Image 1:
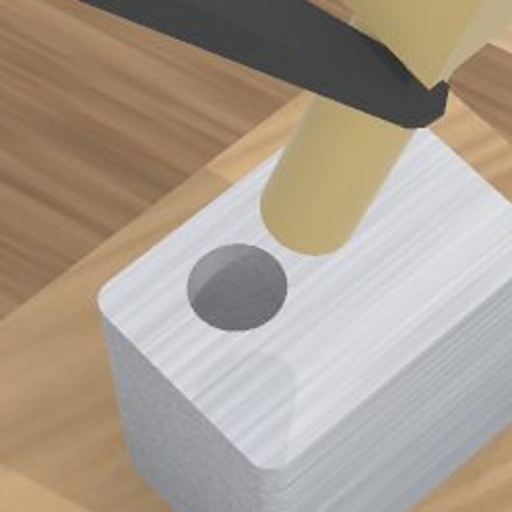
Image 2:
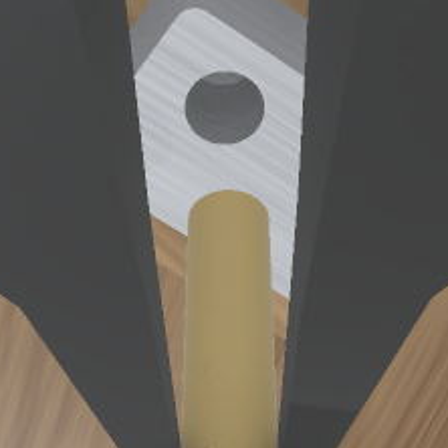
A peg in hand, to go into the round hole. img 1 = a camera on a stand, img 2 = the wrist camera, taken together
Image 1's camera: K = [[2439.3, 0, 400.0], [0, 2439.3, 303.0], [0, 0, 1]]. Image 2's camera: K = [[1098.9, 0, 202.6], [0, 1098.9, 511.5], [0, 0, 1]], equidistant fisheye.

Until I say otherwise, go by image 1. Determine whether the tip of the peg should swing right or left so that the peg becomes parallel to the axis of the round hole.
right
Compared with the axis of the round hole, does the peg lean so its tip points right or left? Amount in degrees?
left, 15.4°
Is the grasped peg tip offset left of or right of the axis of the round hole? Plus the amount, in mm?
right, 9 mm
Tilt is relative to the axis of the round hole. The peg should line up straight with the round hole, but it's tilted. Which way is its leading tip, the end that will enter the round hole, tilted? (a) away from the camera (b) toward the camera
a
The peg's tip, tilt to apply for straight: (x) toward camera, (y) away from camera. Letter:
x
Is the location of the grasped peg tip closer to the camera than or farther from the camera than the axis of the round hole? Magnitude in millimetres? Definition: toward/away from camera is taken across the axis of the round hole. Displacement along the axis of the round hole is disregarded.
closer, 2 mm
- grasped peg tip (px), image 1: [308, 210]
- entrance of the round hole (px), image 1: [237, 287]
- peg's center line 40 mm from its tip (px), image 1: [403, 42]
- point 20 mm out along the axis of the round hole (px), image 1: [229, 205]
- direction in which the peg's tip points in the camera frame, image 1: [-0.28, 0.41, 0.87]
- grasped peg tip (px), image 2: [228, 220]
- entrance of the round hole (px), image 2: [224, 108]
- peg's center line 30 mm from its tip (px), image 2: [229, 376]
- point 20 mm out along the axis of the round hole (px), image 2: [226, 155]
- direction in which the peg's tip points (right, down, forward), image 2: [0.01, -0.84, 0.54]
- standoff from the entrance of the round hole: 22 mm
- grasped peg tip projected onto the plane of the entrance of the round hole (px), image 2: [226, 163]
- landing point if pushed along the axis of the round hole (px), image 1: [312, 299]
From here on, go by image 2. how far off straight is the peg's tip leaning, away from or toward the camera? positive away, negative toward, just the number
-16.2°
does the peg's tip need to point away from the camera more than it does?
yes
